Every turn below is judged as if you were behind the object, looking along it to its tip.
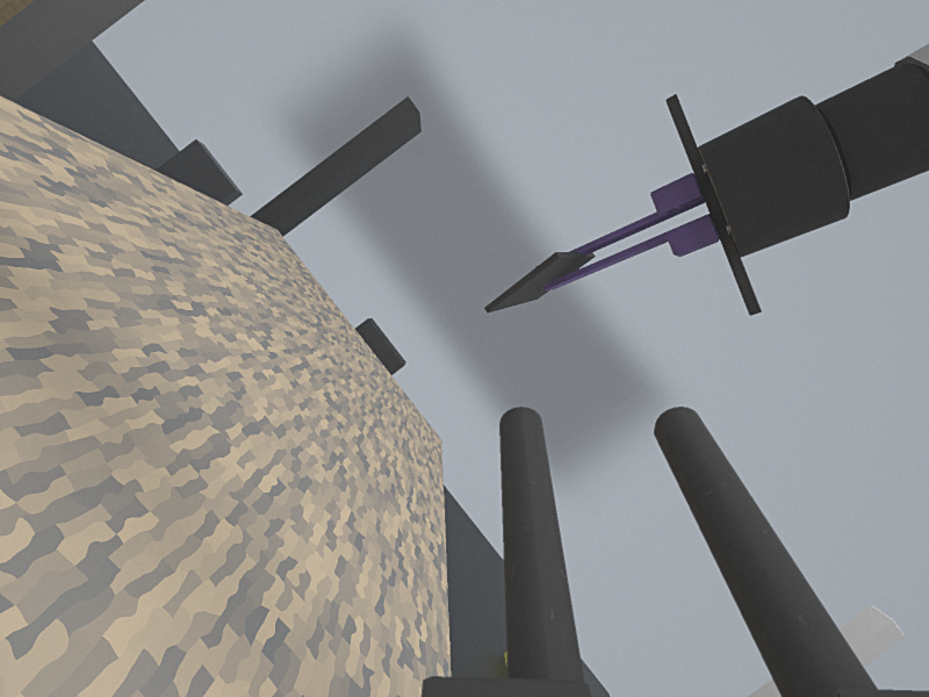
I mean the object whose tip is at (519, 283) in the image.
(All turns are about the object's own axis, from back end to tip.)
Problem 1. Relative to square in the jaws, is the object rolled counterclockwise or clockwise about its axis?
Clockwise

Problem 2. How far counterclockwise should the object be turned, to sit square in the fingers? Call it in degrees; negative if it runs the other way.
13.6
